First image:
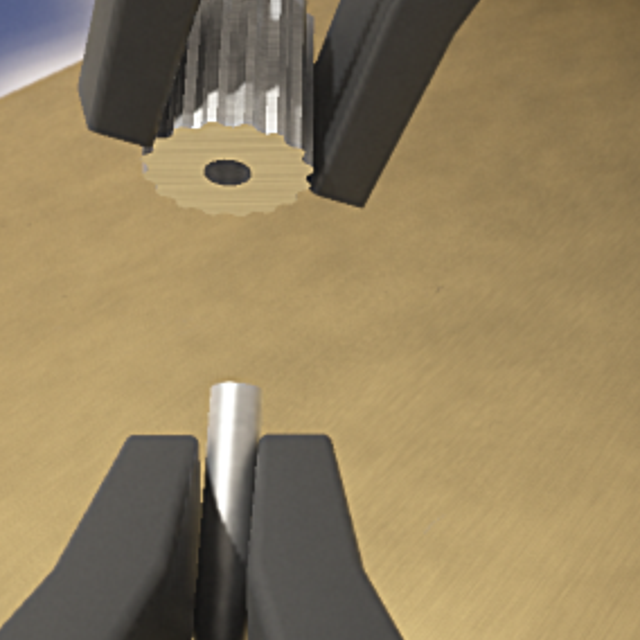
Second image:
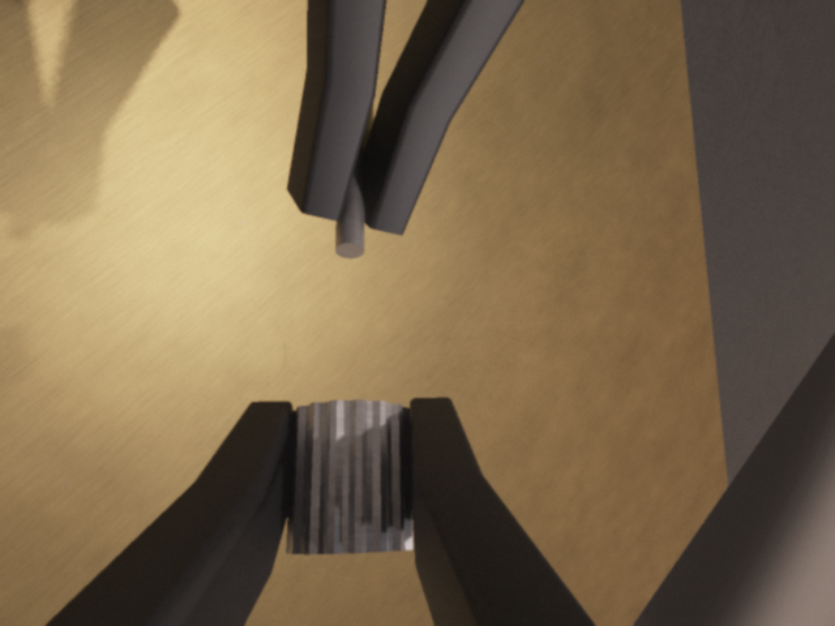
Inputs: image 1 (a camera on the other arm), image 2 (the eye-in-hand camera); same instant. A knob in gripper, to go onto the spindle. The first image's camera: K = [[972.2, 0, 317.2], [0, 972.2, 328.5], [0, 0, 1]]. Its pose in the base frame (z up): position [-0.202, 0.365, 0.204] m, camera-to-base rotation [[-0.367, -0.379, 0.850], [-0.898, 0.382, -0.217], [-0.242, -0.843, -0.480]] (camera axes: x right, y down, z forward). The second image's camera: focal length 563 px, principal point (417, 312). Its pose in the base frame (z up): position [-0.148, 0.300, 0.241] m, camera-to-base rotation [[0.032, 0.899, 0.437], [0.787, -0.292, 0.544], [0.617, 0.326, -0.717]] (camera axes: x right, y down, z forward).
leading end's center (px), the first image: (227, 173)
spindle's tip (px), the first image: (237, 390)
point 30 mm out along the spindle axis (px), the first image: (253, 147)
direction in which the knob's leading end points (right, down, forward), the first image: [-0.01, 0.92, -0.40]
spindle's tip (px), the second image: (349, 251)
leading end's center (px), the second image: (352, 411)
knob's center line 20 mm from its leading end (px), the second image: (350, 527)
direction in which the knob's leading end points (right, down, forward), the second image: [-0.03, -0.94, 0.35]
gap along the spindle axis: 30.0 mm
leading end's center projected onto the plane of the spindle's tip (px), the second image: (353, 270)
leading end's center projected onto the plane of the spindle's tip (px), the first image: (210, 404)
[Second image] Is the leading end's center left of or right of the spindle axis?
right
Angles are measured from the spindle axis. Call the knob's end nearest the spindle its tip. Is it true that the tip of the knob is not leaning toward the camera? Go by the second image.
No
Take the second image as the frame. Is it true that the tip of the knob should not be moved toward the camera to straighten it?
Yes
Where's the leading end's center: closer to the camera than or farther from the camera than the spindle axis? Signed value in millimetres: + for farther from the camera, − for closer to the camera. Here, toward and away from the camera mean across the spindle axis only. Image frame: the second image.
7.5
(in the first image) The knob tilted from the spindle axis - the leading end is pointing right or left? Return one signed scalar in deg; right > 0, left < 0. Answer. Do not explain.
1
